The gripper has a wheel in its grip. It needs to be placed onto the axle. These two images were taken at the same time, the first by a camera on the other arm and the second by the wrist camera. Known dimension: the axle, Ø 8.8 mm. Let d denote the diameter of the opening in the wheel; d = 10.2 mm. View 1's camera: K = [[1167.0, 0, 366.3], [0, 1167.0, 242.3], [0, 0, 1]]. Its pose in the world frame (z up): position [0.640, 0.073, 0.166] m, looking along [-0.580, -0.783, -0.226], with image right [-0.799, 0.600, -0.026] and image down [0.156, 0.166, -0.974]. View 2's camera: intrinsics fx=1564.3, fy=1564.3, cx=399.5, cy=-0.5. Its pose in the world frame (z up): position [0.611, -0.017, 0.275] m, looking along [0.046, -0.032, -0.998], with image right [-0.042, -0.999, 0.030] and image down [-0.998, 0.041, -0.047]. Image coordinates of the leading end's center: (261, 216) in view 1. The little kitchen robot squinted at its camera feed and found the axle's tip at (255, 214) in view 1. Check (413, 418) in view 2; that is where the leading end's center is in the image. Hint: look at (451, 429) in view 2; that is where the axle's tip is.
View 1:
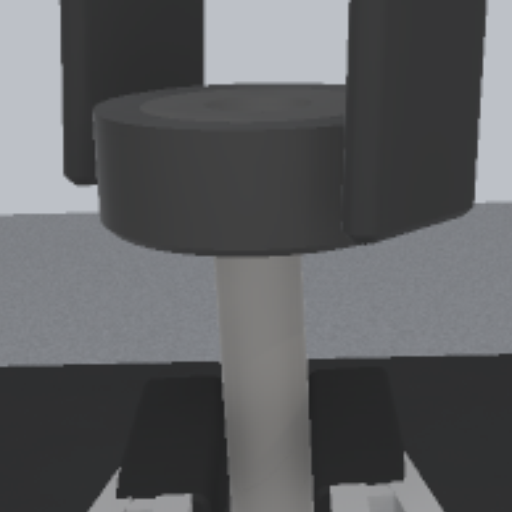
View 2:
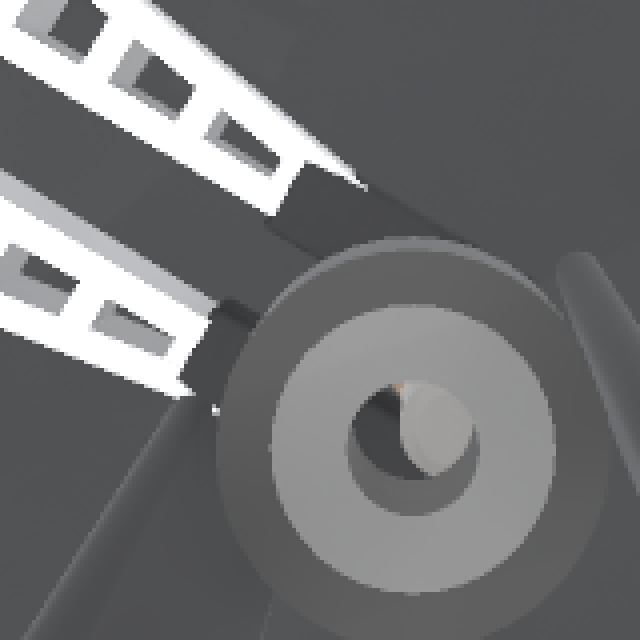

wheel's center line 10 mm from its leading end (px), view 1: (258, 112)
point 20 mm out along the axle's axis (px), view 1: (243, 8)
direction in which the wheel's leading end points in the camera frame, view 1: [0.01, 0.97, 0.26]
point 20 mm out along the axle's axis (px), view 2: (455, 483)
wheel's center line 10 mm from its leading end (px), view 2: (412, 445)
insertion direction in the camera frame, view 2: [0.02, 0.08, 1.00]
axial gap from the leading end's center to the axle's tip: 1 mm
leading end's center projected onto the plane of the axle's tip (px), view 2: (413, 416)
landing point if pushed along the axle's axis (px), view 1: (262, 223)
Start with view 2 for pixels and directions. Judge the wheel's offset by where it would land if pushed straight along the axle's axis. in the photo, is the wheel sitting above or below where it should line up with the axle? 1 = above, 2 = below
1
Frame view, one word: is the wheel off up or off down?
up
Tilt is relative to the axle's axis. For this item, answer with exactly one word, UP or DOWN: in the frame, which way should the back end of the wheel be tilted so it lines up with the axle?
UP
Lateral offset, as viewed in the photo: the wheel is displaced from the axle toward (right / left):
Left
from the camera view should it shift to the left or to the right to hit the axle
to the right
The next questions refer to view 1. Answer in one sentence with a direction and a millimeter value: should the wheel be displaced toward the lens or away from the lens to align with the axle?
It should be displaced 3 mm away from the lens.
